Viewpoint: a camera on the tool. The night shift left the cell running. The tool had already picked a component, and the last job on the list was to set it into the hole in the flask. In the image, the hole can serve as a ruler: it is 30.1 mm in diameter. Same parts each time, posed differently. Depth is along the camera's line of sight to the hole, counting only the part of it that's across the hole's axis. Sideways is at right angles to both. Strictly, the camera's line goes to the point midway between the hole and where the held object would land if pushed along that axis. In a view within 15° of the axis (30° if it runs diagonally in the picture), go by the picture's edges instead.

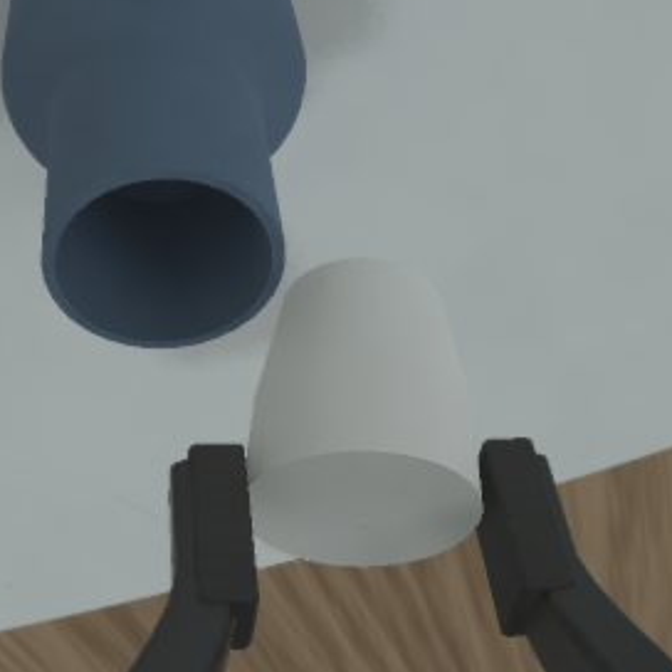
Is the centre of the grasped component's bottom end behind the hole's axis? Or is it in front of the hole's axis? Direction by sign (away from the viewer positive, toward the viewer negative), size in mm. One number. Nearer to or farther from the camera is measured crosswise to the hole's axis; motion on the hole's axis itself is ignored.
11.6
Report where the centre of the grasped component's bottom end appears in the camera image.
(362, 309)
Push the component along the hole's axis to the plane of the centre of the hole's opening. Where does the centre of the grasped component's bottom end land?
(359, 298)
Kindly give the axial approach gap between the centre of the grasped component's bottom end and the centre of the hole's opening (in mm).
2.3 mm

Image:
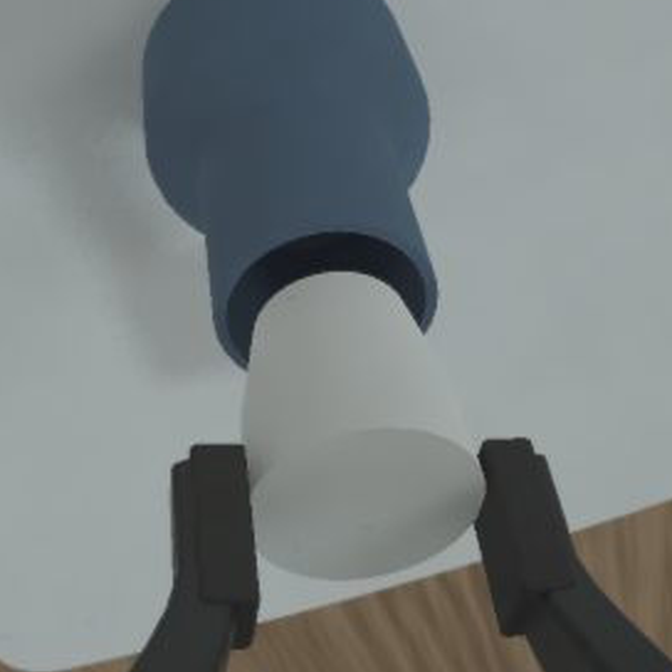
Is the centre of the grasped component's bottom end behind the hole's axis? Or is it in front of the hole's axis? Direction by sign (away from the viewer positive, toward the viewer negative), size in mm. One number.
0.0
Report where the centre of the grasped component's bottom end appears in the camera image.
(331, 331)
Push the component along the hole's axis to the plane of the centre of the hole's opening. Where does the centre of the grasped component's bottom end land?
(327, 311)
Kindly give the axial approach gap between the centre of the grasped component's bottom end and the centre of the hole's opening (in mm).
4.3 mm

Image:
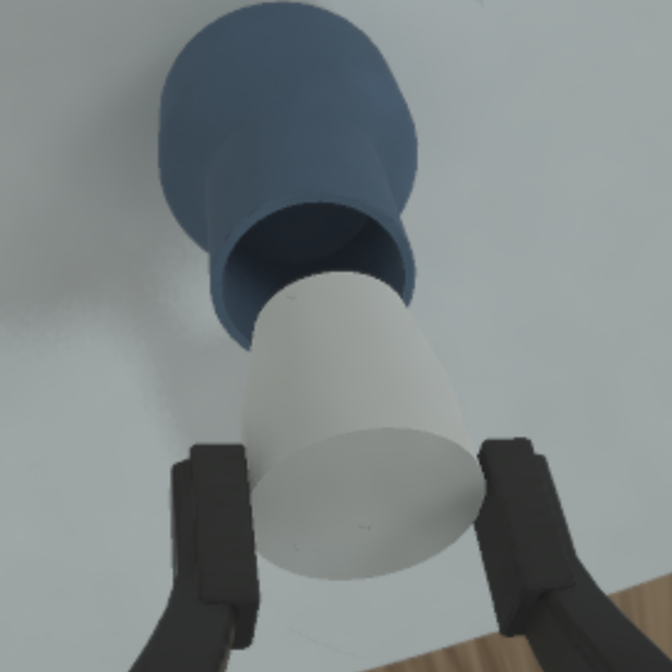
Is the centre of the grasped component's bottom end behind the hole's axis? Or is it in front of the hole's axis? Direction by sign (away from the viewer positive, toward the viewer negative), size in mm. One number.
-4.5
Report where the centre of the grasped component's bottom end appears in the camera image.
(331, 331)
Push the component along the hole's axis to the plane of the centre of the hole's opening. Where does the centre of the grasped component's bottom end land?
(316, 259)
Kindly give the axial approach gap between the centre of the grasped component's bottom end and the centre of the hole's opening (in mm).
20.8 mm

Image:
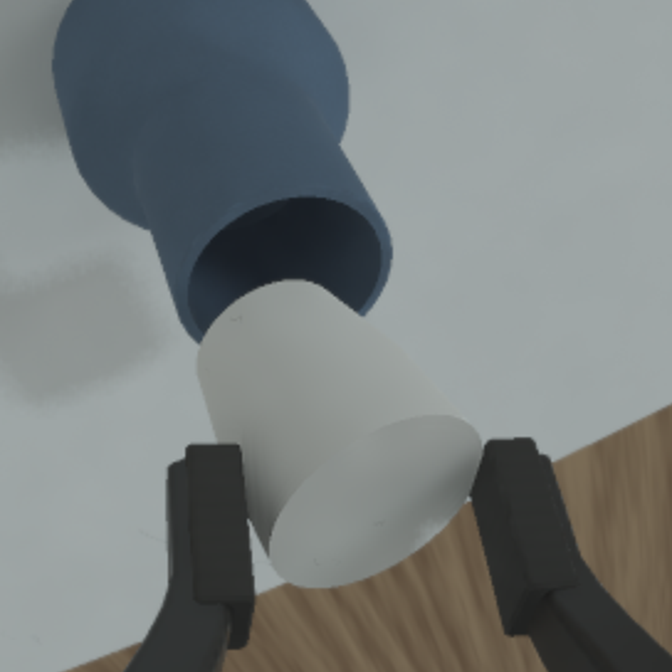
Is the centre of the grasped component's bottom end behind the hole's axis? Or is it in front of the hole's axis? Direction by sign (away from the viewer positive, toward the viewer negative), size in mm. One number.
1.9
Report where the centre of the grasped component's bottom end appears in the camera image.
(269, 344)
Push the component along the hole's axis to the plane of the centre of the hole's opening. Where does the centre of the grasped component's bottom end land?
(253, 304)
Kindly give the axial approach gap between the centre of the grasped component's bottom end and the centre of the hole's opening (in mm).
8.9 mm
